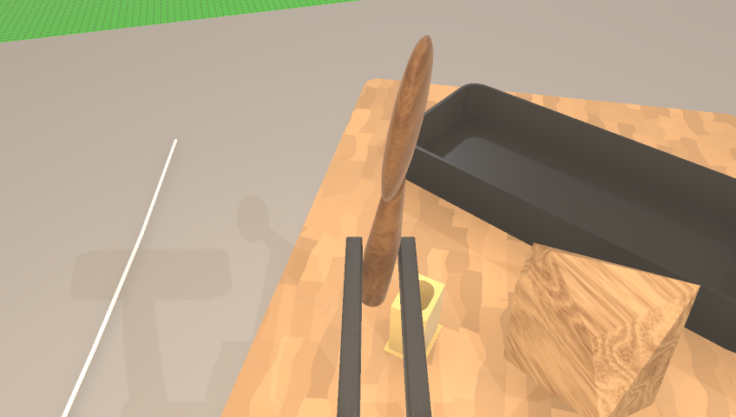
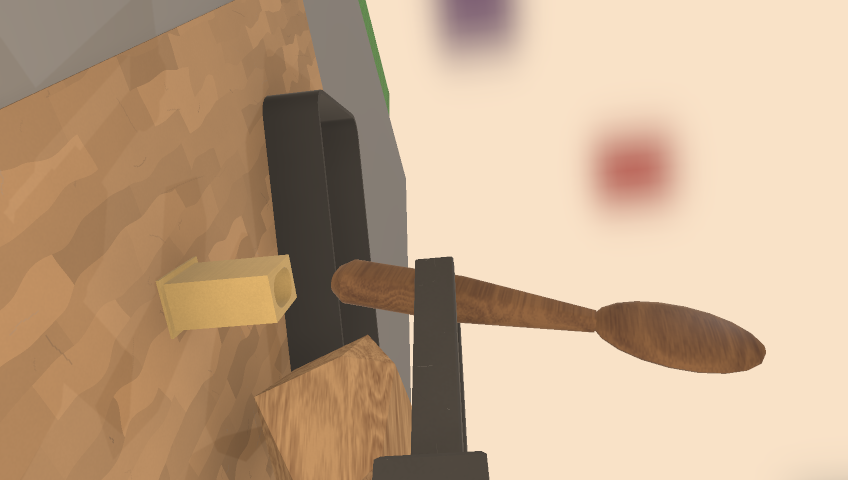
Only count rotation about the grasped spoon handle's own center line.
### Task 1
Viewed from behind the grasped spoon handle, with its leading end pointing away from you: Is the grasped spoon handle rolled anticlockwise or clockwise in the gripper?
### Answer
clockwise
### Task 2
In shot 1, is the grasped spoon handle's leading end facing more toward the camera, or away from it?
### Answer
away
